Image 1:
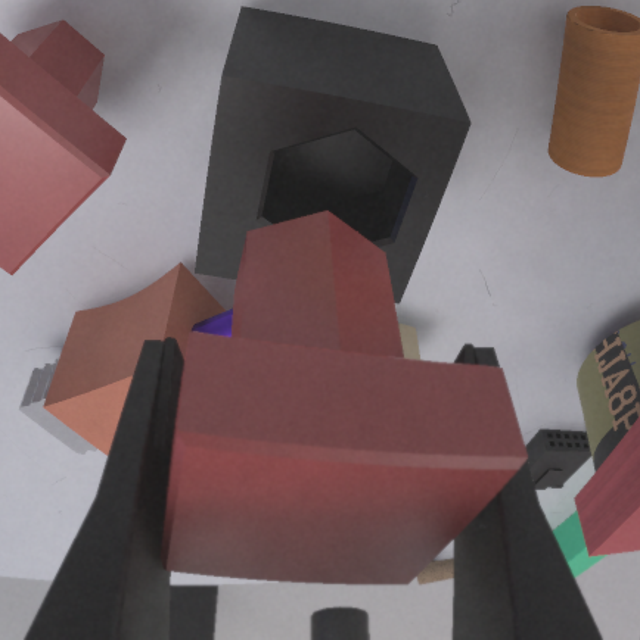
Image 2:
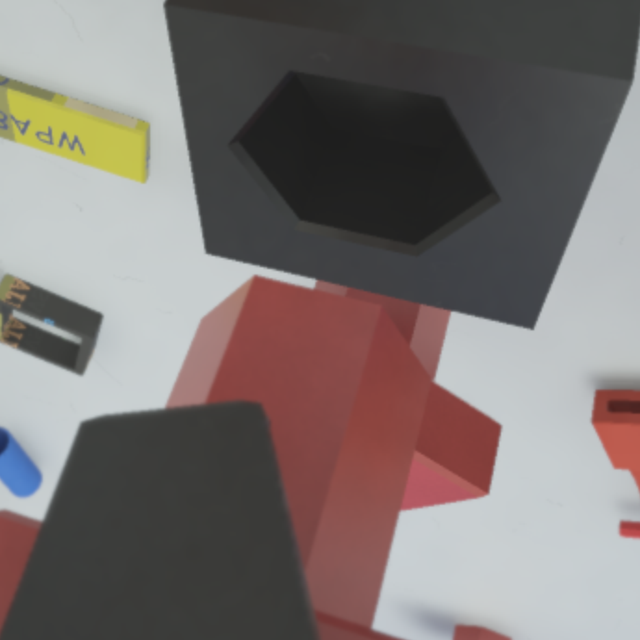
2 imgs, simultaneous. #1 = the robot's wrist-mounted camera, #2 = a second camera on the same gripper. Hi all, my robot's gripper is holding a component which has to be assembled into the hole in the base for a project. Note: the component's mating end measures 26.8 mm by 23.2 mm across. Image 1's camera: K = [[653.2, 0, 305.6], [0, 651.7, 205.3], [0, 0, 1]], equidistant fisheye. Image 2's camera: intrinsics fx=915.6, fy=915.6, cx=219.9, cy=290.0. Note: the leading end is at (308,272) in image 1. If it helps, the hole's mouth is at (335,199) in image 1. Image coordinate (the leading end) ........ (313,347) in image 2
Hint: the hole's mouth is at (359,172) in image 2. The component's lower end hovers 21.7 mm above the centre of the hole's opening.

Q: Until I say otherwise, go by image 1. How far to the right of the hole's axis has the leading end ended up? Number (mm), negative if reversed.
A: -5.3

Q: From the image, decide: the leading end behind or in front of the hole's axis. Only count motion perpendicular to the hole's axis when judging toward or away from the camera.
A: In front

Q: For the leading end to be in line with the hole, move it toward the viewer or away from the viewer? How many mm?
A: 0.8 mm away

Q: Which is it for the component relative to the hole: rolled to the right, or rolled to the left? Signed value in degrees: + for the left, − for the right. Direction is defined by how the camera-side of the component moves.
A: -1

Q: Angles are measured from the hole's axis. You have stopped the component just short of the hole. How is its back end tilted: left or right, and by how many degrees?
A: Right, 2°

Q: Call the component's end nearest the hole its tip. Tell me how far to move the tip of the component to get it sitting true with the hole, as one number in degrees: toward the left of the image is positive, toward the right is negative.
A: -2°

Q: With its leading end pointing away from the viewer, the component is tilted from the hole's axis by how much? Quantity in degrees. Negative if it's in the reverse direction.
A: -1
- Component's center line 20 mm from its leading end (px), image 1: (312,363)
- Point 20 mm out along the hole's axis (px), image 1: (339,267)
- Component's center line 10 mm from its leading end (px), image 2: (287,425)
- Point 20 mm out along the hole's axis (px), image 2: (313,309)
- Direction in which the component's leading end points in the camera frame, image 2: [0.32, -0.79, 0.52]
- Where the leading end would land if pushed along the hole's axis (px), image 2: (360,200)
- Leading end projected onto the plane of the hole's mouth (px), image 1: (308,197)

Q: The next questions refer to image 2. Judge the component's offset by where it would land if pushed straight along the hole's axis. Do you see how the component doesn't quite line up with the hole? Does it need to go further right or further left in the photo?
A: It needs to go further left.

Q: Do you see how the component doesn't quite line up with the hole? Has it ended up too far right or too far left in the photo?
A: It's ended up too far right.
